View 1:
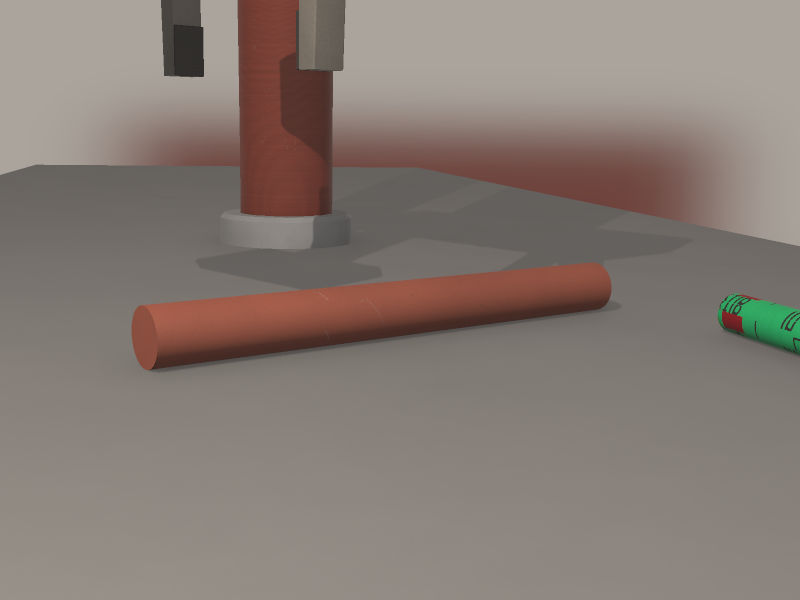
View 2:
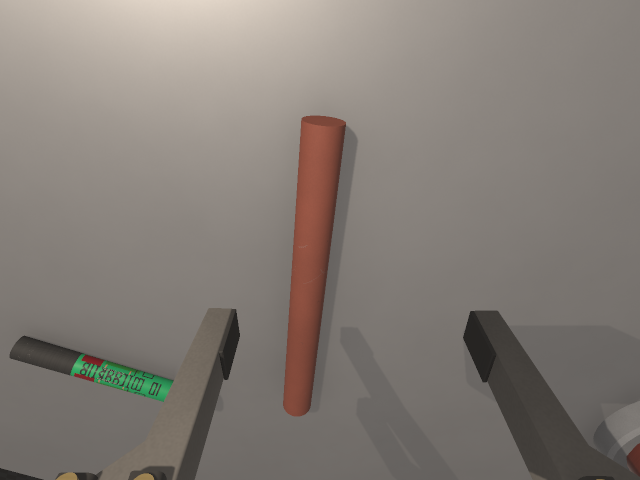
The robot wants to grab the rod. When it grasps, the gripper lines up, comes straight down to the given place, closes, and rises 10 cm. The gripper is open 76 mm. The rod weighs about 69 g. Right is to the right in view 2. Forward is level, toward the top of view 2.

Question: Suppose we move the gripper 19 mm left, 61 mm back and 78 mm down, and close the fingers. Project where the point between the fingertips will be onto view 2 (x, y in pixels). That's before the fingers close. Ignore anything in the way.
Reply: (307, 307)

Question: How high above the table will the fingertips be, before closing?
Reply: 19 mm

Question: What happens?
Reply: It slips out of the fingers as they lift.
